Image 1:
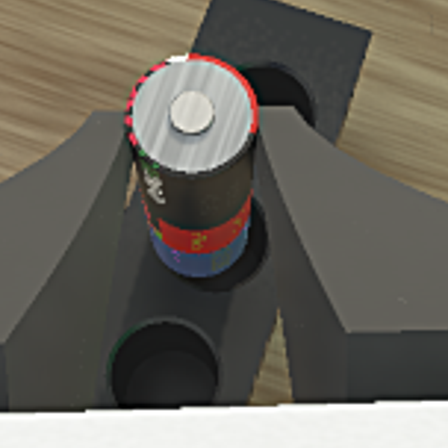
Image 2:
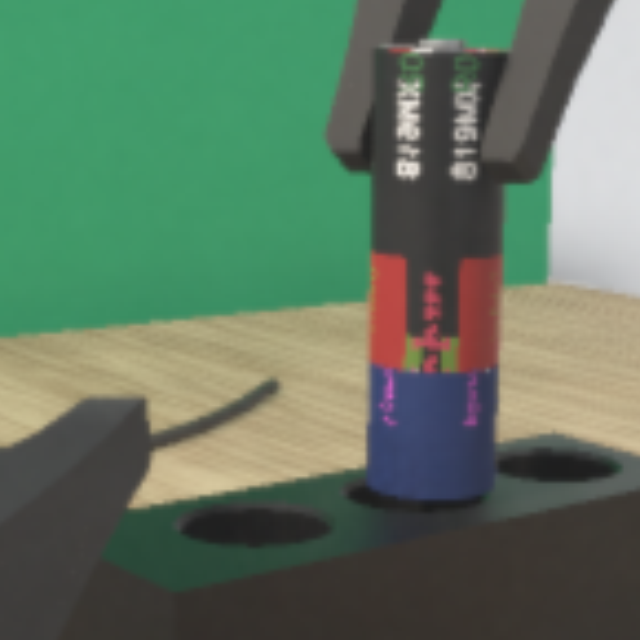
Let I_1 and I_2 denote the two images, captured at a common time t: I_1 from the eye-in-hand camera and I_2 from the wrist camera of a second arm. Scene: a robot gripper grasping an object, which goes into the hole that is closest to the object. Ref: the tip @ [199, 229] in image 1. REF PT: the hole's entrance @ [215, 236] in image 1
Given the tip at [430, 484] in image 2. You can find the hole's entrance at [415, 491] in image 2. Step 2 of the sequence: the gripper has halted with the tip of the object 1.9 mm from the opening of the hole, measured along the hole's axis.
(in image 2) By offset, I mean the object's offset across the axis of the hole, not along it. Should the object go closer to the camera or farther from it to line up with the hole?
Farther
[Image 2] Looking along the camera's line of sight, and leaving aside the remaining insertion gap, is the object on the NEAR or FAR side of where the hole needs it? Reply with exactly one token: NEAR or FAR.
NEAR
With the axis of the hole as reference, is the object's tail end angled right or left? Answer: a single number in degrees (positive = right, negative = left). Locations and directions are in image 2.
0
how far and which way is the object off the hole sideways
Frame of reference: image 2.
2.5 mm right
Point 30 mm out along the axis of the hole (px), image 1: [215, 197]
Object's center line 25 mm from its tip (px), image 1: [197, 196]
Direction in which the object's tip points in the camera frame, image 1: [0.00, 0.35, 0.94]
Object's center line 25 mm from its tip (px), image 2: [434, 334]
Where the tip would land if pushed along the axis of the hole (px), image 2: [430, 496]
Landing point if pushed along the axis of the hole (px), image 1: [199, 232]
